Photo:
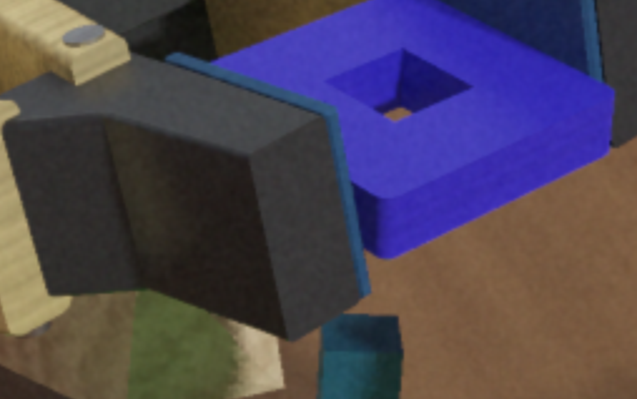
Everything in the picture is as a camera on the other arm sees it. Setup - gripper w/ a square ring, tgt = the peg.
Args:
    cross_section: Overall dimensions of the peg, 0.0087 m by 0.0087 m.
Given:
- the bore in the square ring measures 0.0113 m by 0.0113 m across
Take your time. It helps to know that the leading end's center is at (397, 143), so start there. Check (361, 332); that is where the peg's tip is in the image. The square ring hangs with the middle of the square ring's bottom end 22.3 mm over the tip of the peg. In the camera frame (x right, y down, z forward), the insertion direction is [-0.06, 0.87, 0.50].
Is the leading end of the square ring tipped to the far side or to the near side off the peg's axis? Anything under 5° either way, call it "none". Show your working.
If it were straight, the square ring would be seen about 66° from end-on
It's seen about 59° from end-on
Its top leans 66 - 59 = 7° to the near side, so its leading end points to the far side
Answer: far side
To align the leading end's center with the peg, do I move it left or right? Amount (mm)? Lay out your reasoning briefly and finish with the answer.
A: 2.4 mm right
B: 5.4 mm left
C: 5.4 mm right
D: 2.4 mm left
Leading end at (397, 143), peg at (361, 332)
Gap along the axis ≈ 22.3 mm
Pushed straight on, it lands at (383, 326)
Its miss has a component of 21.5 px right
Scale that way ≈ 8.92 px/mm
Offset = 21.5 / 8.92 = 2.4 mm
Answer: D
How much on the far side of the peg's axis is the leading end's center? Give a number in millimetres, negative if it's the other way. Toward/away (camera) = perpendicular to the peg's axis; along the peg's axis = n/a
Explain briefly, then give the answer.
Leading end at (397, 143), peg at (361, 332)
Gap along the axis ≈ 22.3 mm
Pushed straight on, it lands at (383, 326)
Its miss has a component of 8.0 px to the far side
Scale that way ≈ 4.32 px/mm
Offset = 8.0 / 4.32 = 1.9 mm
Answer: +1.9
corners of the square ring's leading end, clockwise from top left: (182, 134), (408, 41), (615, 153), (384, 265)
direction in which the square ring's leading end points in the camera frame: [0.00, 0.80, 0.60]
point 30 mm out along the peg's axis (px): (379, 81)
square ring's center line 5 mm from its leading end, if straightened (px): (400, 100)
